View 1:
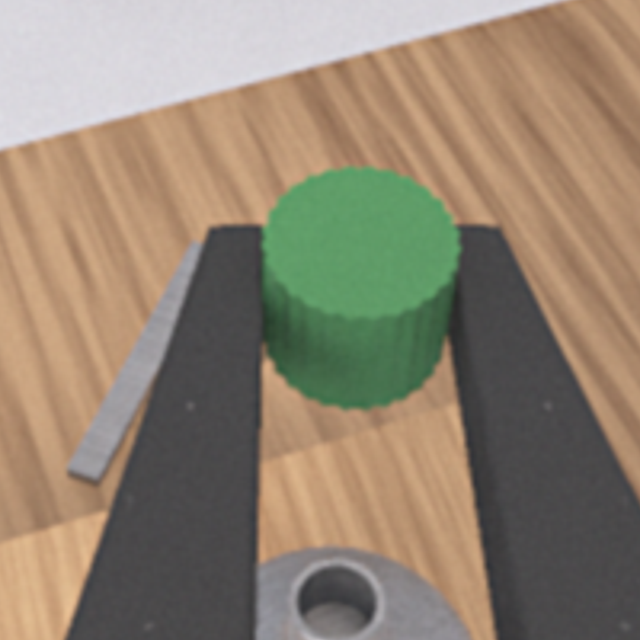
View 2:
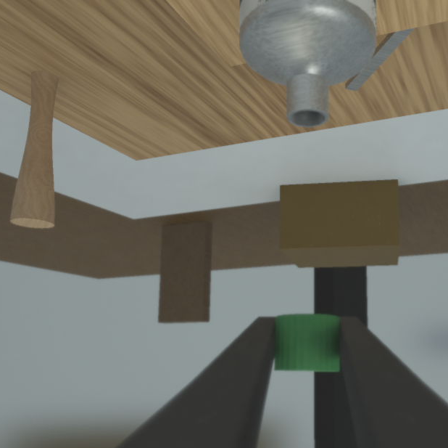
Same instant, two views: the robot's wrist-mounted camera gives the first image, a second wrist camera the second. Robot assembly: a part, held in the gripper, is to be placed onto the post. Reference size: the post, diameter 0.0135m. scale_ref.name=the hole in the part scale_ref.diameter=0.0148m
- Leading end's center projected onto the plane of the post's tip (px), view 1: (338, 623)
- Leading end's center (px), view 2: (307, 317)
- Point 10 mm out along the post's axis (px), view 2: (307, 148)
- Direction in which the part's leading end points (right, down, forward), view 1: [-0.01, 0.64, 0.77]
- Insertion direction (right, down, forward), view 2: [0.00, -0.99, 0.16]
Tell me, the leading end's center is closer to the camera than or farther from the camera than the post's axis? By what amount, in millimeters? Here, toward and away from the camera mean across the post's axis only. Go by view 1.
3 mm closer
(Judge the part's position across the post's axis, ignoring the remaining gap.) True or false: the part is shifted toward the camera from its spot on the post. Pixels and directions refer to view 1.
True
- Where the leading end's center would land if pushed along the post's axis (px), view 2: (307, 113)
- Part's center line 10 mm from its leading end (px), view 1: (358, 274)
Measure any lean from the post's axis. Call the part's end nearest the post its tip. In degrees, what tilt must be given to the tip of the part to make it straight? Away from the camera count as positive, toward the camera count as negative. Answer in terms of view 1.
-2°
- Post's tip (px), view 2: (307, 118)
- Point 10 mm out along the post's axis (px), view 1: (338, 564)
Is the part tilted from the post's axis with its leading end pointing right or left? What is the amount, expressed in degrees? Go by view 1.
1° left
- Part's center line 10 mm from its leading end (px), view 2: (307, 351)
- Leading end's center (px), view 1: (353, 333)
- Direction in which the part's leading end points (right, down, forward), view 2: [0.01, -0.98, 0.19]
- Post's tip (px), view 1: (337, 601)
